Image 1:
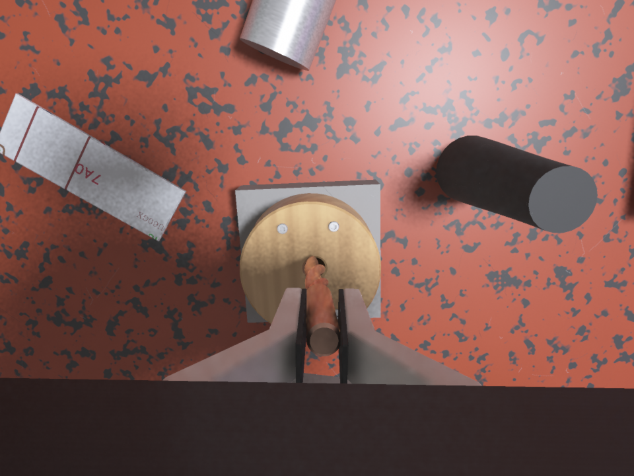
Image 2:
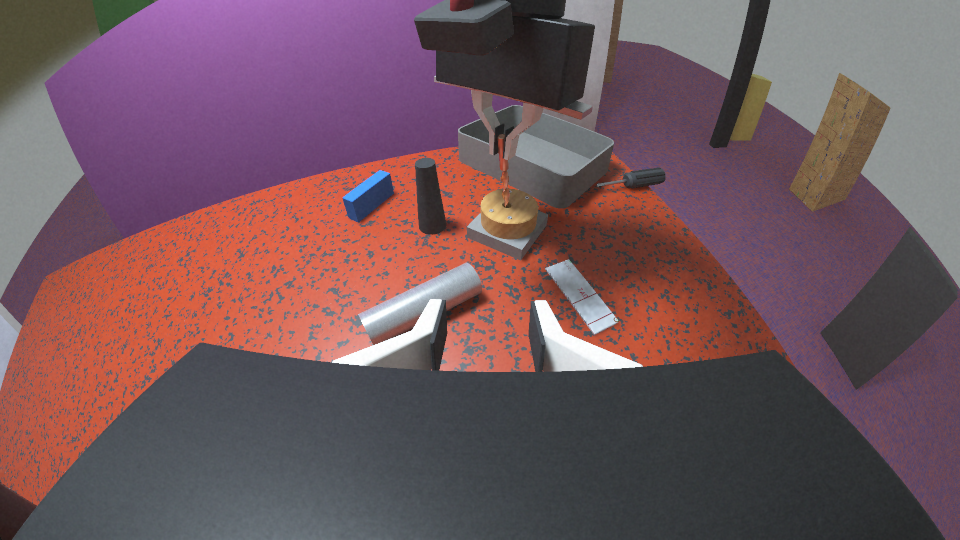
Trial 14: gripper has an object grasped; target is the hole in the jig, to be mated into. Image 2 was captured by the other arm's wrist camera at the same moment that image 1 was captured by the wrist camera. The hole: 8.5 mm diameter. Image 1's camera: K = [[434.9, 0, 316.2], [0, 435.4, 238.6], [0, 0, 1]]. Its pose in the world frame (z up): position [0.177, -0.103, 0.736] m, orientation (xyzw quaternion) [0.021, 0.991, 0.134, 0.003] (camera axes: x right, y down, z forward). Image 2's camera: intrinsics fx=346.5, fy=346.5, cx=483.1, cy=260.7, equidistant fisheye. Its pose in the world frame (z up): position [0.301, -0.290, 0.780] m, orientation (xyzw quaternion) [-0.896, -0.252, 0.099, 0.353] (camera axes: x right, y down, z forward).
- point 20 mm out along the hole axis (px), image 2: (508, 188)
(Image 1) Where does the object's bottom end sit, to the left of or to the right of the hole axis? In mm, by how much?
0.2 mm left
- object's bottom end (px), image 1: (314, 264)
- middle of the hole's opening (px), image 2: (507, 204)
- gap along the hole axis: 2.9 mm
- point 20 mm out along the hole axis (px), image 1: (314, 286)
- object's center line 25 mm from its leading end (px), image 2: (505, 183)
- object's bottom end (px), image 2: (506, 203)
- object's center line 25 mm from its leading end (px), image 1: (316, 281)
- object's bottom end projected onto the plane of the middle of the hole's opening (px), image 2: (506, 206)
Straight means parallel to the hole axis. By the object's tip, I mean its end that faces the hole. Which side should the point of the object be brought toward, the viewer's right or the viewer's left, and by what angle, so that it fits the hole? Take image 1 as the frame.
The viewer's right, 2°
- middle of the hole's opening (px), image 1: (314, 268)
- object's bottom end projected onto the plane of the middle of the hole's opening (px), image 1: (314, 262)
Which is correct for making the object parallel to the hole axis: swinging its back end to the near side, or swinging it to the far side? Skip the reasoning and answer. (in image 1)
far side
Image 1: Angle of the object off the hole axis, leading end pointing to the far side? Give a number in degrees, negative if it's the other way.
6
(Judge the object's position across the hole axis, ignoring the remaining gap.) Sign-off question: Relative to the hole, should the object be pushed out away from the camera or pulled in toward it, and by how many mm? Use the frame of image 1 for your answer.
Out away from the camera, 2.3 mm
